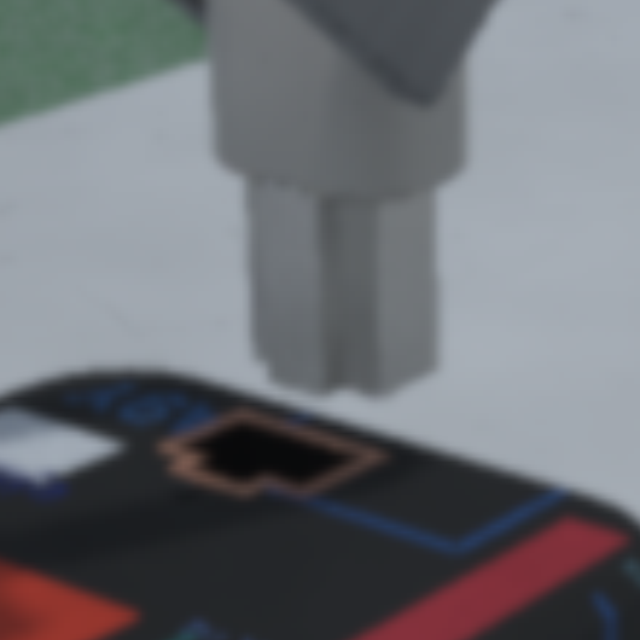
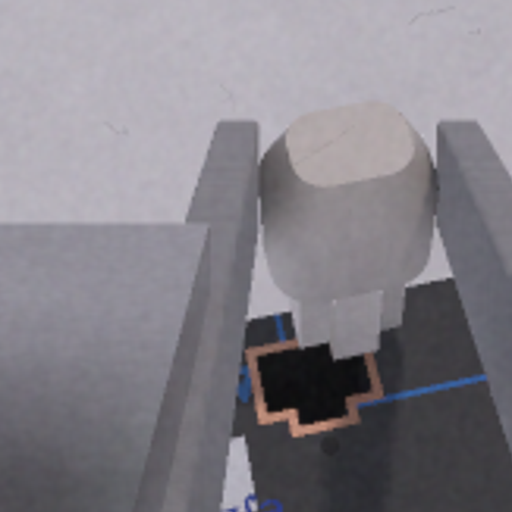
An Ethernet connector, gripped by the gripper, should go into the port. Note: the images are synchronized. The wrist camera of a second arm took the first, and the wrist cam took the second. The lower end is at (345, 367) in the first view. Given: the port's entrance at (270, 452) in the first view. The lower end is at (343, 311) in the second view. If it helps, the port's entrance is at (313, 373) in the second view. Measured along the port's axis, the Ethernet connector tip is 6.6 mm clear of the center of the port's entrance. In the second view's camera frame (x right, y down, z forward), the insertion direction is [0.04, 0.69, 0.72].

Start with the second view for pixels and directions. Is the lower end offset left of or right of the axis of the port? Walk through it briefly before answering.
Lower end at (343, 311), port at (313, 373)
Gap along the axis ≈ 6.6 mm
Pushed straight in, it lands at (344, 339)
Its miss has a component of 33.0 px right
Scale that way ≈ 8.65 px/mm
Offset = 33.0 / 8.65 = 3.8 mm
Answer: Right
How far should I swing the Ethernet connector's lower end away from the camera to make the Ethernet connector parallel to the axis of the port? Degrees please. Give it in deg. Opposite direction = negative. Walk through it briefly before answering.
If it were straight, the Ethernet connector would be seen about 29° from end-on
It's seen about 27° from end-on
Its top leans 29 - 27 = 2° toward the camera, so its lower end points away from the camera
Answer: -2
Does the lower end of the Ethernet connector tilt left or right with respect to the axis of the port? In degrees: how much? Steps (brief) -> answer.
Lower end at (343, 311)
30 mm back along its center line: (348, 164)
If it were straight, that would be at (337, 157)
The difference has a component of 11.0 px right
At about 10.45 px/mm, that's 11.0 / 10.45 = 1.1 mm
Its top leans asin(1.1 / 30) = 2° that way, so its lower end points left
Answer: Left, 2°
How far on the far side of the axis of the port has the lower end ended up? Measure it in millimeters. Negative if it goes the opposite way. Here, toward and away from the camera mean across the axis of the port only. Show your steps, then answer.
The second view: lower end at (343, 311), port at (313, 373)
The first view: lower end at (345, 367), port at (270, 452)
Let g be the gap along the axis, d the offset away from the second view's camera, and s the offset to the right in the second view
s ≈ 3.8 mm
In the second view it looks 6.4 mm out along the axis: 0.44 g + 0.9 d - 0.03 s = 6.4
In the first view it looks 5.9 mm out along the axis: 0.92 g + 0.24 d - 0.31 s = 5.9
Solving: g = 6.7 mm, d = 4.0 mm
Answer: 4.0
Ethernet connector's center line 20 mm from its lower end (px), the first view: (338, 94)
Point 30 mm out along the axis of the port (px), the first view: (254, 40)
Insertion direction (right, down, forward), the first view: [-0.03, 0.92, 0.39]
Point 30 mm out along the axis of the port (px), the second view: (302, 233)
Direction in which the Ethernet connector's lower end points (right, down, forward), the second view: [0.00, 0.67, 0.74]
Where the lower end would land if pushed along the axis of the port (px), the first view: (347, 452)
